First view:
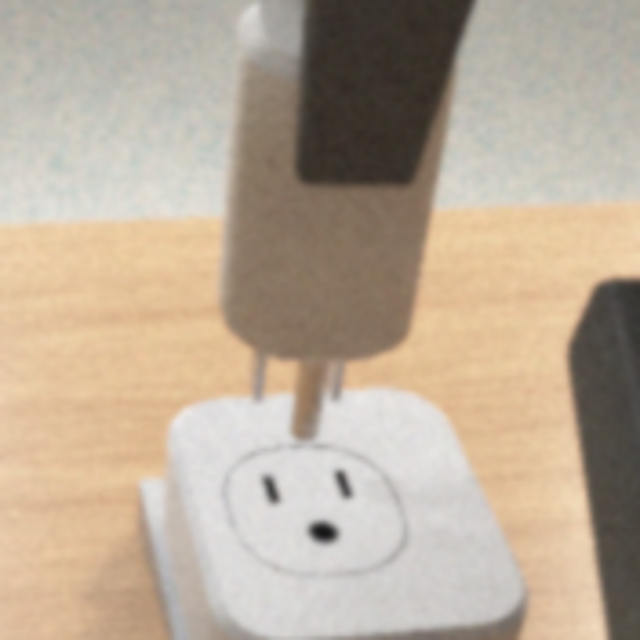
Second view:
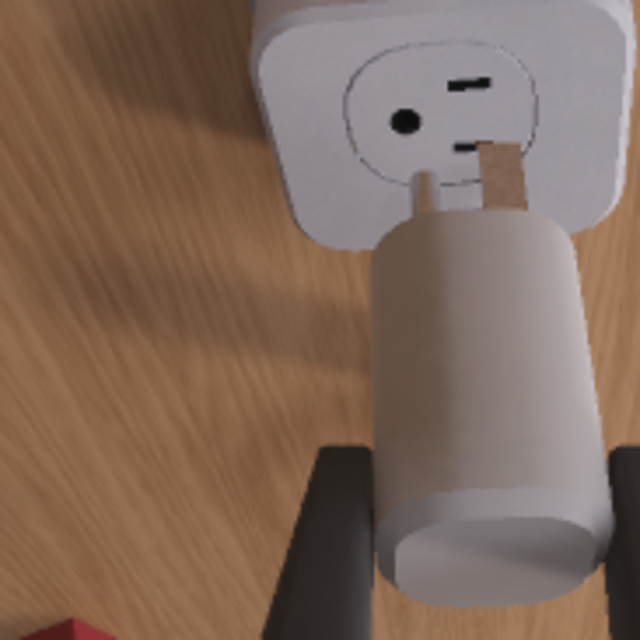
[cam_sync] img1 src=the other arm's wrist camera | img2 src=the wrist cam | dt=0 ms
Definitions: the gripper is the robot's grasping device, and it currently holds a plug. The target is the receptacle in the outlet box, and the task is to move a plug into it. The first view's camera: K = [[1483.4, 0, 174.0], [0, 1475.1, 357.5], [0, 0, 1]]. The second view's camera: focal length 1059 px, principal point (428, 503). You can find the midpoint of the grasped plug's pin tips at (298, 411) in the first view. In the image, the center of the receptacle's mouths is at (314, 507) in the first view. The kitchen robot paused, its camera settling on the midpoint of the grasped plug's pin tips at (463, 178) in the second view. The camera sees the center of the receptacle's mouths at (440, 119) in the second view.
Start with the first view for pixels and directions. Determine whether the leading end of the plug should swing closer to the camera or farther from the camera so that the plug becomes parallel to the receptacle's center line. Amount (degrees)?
2 deg farther
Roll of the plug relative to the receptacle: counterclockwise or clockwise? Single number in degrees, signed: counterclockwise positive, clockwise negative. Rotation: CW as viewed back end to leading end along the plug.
-5
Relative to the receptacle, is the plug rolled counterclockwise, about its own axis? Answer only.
no
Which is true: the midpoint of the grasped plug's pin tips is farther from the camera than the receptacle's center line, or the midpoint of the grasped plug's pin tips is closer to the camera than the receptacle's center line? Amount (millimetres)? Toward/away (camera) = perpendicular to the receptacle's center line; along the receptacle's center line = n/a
2 mm farther
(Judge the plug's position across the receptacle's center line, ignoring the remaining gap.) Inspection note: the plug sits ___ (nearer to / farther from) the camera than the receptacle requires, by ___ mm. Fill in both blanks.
Farther from, 2 mm
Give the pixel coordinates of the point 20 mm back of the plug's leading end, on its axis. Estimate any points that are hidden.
(312, 309)
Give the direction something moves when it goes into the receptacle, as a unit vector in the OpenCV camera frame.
[-0.06, 0.79, 0.61]
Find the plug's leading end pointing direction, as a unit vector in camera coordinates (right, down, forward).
[-0.05, 0.81, 0.59]
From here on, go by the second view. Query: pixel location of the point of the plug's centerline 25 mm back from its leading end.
(473, 304)
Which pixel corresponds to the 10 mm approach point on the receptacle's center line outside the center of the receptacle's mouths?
(442, 161)
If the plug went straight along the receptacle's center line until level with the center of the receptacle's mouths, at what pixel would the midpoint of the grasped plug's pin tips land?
(459, 97)
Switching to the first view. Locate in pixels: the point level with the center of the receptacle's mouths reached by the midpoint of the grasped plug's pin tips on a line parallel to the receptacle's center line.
(286, 495)
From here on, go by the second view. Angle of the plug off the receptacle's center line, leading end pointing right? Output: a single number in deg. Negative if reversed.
-2
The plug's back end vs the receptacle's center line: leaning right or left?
right
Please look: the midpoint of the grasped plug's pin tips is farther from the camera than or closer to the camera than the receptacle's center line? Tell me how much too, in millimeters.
4 mm closer
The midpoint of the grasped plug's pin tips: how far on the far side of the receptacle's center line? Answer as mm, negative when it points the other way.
-4
